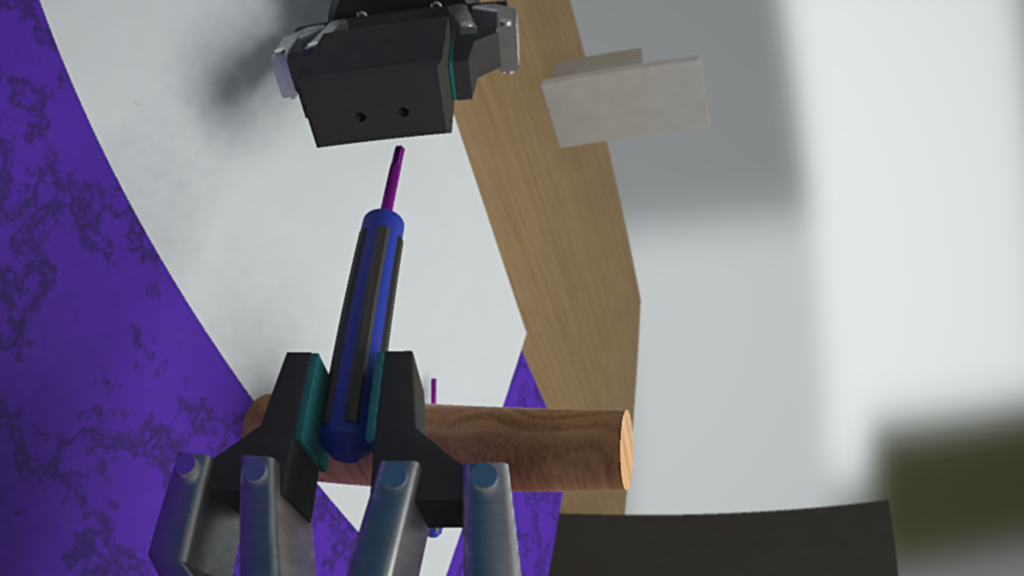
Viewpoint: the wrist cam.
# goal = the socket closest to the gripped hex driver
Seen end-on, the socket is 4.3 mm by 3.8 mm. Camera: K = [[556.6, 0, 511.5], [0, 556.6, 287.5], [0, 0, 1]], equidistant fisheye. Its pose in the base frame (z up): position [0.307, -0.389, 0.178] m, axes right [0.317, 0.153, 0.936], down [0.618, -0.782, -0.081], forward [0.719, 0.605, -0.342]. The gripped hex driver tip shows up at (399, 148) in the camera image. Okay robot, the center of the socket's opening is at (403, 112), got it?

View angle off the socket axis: 31°
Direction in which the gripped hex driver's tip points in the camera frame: [-0.03, -0.75, 0.66]
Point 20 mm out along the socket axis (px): (396, 144)
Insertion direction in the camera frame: [-0.05, -0.75, 0.66]
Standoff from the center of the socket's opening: 18.0 mm
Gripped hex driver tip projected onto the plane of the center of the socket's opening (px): (405, 119)
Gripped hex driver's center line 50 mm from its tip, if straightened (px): (379, 261)
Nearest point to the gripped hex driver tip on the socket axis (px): (397, 141)
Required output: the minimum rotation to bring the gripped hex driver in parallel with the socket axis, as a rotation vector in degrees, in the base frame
[-1, 0, 0]
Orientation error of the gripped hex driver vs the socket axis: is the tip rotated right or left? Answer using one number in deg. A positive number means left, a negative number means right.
-1
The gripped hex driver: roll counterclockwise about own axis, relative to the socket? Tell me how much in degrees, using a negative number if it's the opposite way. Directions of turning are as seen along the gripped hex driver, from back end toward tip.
-1
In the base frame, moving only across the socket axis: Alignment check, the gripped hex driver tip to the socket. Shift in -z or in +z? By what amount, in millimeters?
+z, 0.6 mm
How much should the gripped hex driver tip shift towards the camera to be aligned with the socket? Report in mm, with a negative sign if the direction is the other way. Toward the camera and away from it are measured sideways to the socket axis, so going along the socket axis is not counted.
2.8
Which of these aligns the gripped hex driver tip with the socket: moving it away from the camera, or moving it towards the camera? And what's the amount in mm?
Towards, 2.8 mm
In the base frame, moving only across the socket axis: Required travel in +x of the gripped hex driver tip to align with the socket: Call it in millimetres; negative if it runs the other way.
-3.0
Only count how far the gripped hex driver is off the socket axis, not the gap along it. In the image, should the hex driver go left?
Yes
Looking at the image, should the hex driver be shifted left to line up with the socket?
Yes
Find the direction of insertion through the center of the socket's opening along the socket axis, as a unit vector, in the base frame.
[0.00, 0.98, -0.21]
